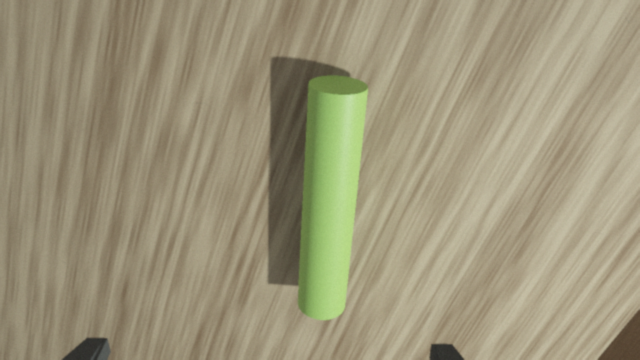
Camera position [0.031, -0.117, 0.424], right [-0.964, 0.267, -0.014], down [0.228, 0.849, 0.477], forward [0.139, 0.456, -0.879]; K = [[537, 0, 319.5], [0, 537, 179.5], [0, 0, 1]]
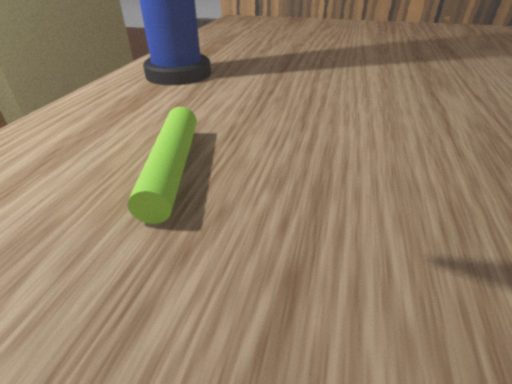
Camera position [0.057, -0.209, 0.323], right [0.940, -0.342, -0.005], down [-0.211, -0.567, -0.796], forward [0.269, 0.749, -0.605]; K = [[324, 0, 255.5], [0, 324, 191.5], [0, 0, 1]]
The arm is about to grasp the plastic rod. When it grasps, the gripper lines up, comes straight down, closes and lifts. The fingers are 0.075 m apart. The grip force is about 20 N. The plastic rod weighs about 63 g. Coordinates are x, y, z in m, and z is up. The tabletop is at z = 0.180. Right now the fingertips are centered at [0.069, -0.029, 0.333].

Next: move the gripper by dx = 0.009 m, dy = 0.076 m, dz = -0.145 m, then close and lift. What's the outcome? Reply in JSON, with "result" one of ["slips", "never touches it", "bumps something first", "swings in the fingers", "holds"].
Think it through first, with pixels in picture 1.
Open fingertips: [254, 246] and [393, 248]
Their height above the table: 0.007 m
Way in: clear.
The fingers overlap it by 0.019 m from their tips.
Width at the pads: 0.026 m
Once gripped, the pads press on it head-on.
Weight: about 63 g
Center of mass: [328, 206], 0.030 m horizontally from the middle of where it's gripped
The pads can hold that.
Answer: {"result": "holds"}
